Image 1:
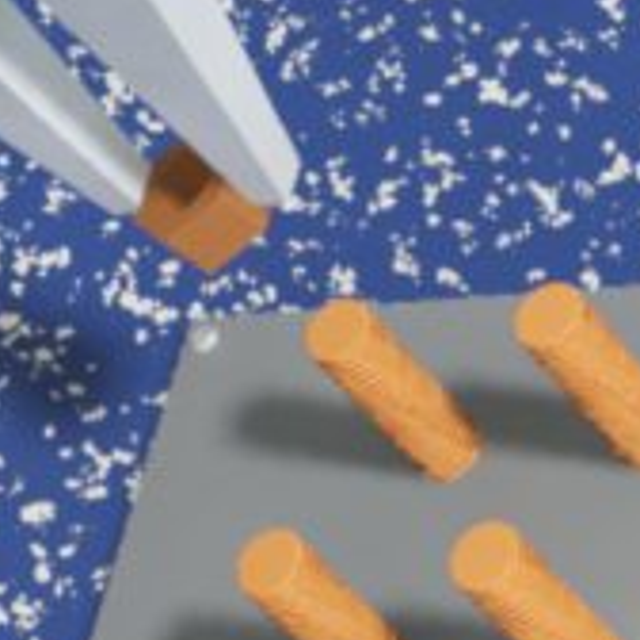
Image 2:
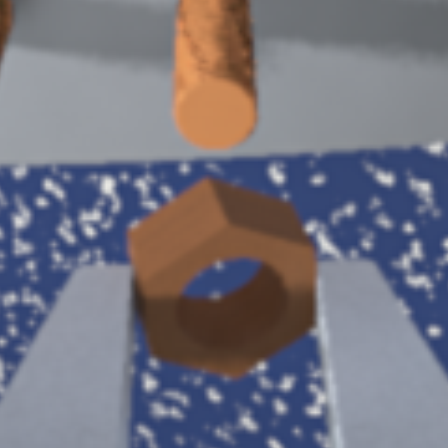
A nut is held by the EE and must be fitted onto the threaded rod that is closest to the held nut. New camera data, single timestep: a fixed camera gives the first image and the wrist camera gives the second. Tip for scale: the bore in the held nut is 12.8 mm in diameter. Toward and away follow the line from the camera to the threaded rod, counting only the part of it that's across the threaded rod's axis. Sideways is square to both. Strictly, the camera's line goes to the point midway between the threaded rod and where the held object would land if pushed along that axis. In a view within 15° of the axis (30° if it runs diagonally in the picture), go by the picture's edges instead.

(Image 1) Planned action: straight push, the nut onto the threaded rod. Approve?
Not yet. Tilt the nut's rear end 8° right and 10° toward the camera, pivoting on its leading end. Move the nut 1 mm away from the camera. Then guide it straight on.
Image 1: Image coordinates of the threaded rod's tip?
(335, 328)
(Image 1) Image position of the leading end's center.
(231, 214)
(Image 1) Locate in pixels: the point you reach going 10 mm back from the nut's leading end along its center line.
(186, 179)
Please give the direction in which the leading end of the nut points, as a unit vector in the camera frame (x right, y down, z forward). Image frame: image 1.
[0.66, 0.51, 0.55]
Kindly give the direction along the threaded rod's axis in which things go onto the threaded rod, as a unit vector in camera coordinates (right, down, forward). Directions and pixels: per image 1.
[0.49, 0.52, 0.69]
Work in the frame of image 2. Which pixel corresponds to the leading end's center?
(212, 254)
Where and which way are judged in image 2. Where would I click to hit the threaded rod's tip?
(215, 115)
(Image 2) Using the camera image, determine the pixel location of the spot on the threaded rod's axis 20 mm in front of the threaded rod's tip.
(217, 193)
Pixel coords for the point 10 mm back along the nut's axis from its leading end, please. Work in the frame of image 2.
(232, 304)
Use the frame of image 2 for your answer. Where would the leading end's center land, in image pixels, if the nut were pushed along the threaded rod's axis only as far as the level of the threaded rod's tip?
(210, 115)
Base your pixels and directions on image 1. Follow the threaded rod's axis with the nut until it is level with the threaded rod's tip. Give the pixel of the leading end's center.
(339, 328)
